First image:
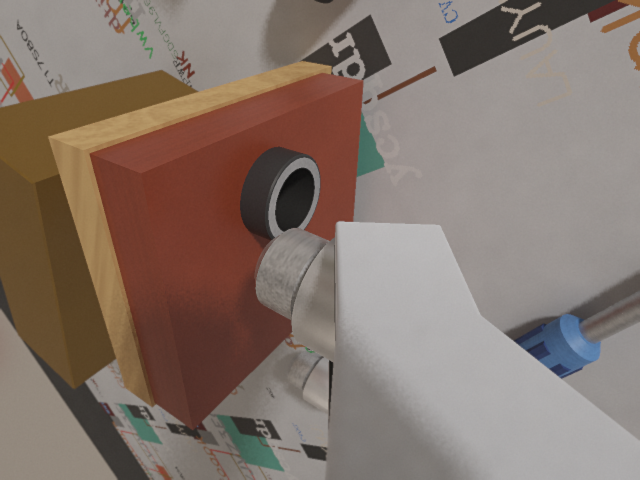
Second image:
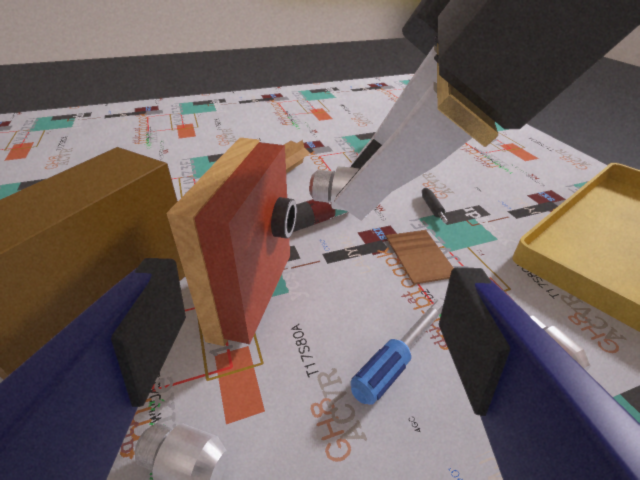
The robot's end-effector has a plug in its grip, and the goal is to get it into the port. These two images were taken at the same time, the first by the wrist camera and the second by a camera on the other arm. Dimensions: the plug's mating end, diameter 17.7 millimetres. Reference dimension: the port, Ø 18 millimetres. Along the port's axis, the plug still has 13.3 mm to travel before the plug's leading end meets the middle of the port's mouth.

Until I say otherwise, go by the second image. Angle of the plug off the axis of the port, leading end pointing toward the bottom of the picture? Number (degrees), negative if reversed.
0

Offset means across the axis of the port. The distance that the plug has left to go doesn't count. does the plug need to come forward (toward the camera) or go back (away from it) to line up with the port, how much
back, 14 mm

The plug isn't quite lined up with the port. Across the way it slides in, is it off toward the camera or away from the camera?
toward
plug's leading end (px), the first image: (274, 262)
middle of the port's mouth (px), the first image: (295, 200)
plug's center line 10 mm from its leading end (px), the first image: (312, 281)
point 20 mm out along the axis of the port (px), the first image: (361, 223)
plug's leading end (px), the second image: (312, 184)
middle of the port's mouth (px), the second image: (290, 218)
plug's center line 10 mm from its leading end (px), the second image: (329, 186)
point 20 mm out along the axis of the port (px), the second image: (322, 223)
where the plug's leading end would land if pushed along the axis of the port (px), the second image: (289, 181)
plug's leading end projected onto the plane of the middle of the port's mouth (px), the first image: (227, 242)
